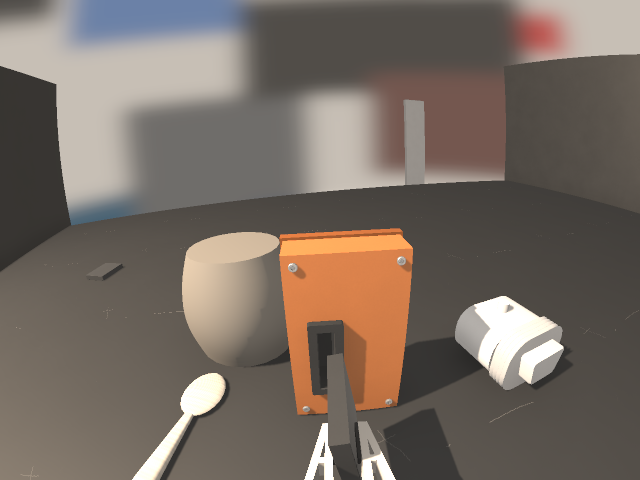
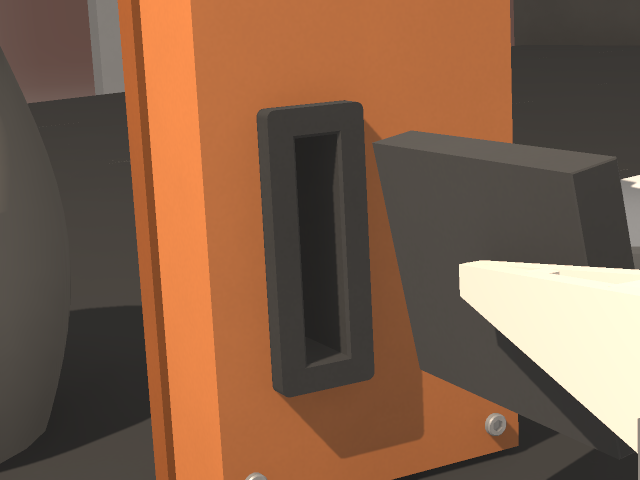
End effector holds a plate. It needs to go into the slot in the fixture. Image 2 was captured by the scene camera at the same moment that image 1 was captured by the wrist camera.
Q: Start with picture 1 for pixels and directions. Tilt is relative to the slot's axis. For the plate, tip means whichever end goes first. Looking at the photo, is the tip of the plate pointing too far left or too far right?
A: It's pointing too far right.
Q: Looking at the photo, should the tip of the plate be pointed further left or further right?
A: It should be pointed further left.
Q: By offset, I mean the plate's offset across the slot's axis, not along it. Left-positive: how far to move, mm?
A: 6.0 mm
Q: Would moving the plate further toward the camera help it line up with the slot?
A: No
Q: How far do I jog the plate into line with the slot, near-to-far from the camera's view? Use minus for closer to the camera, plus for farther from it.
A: +1.5 mm
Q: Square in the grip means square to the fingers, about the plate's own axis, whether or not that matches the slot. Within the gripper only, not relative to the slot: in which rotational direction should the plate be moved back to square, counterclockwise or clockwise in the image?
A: Clockwise
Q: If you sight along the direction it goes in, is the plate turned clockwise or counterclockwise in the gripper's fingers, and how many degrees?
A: Counterclockwise, 10.0 degrees
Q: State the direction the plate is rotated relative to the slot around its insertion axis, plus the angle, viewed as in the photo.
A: counterclockwise, 10.0°
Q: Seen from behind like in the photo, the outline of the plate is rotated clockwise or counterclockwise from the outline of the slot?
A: counterclockwise
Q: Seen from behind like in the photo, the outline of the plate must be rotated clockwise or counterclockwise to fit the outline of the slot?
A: clockwise
